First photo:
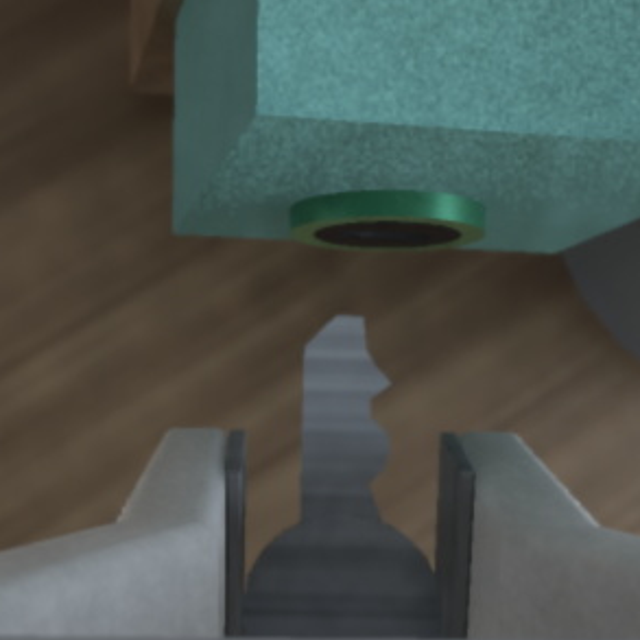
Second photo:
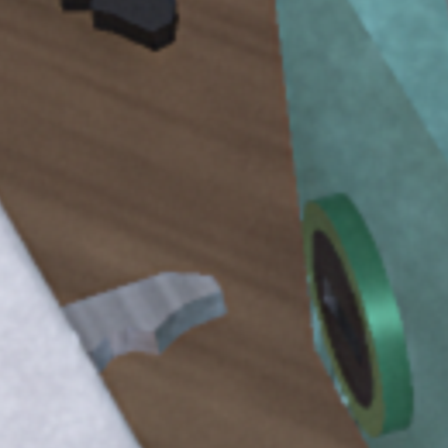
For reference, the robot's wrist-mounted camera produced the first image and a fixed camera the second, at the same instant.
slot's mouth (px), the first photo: (387, 235)
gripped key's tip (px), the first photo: (349, 316)
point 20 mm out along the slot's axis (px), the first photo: (385, 440)
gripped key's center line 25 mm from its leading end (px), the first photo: (342, 579)
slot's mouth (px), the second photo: (342, 319)
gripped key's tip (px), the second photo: (219, 294)
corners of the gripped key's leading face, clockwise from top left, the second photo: (212, 275), (220, 289), (226, 312), (218, 298)
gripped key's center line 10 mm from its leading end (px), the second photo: (96, 335)
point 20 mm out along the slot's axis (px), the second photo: (93, 390)
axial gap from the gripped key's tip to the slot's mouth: 8 mm
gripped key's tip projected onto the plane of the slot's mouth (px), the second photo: (322, 265)
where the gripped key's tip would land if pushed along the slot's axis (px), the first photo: (350, 228)
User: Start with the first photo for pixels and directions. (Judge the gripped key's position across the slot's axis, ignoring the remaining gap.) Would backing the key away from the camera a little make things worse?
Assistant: No
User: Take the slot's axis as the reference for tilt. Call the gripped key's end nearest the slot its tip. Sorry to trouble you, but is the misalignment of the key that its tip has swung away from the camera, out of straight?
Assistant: No
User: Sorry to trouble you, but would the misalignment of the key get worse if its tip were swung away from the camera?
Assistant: No
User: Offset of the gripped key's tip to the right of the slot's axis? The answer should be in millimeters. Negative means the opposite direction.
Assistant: -4
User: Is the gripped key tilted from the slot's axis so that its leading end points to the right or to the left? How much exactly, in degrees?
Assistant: right, 0.9 deg
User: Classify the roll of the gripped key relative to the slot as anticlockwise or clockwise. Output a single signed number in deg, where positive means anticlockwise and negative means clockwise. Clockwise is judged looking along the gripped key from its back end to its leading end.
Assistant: 11.0
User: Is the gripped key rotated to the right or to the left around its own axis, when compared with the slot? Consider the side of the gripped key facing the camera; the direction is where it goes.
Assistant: left
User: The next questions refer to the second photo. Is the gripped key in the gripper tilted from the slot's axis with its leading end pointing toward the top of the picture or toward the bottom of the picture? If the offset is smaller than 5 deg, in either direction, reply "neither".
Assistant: neither
